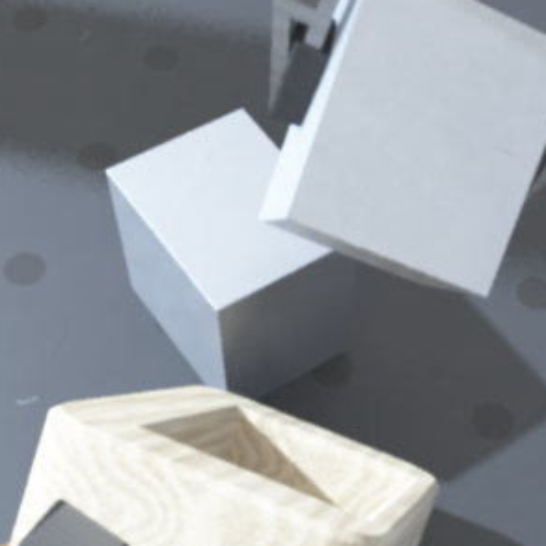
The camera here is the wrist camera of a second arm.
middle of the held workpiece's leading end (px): [362, 255]
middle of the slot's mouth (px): [294, 454]
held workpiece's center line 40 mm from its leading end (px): [430, 65]
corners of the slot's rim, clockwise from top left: [150, 428], [242, 408], [410, 475], [362, 514]
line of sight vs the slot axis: 78.6 degrees
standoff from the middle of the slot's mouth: 4.3 cm
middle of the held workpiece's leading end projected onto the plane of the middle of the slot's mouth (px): [294, 448]
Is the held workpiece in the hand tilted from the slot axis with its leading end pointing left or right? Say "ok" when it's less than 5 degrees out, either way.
ok
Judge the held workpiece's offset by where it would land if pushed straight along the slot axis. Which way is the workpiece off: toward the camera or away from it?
Away from the camera, 6 mm.
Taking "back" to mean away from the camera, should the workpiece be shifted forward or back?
forward
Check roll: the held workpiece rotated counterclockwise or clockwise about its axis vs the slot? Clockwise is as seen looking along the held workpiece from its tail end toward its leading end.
counterclockwise
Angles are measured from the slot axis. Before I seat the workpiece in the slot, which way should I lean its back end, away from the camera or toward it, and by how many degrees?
Toward the camera, by 2.6 degrees.
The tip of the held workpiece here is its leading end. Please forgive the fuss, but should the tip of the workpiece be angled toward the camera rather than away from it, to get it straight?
No
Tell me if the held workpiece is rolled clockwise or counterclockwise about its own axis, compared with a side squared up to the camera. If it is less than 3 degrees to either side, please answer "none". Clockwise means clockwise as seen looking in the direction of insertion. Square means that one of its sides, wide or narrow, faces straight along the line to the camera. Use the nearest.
counterclockwise
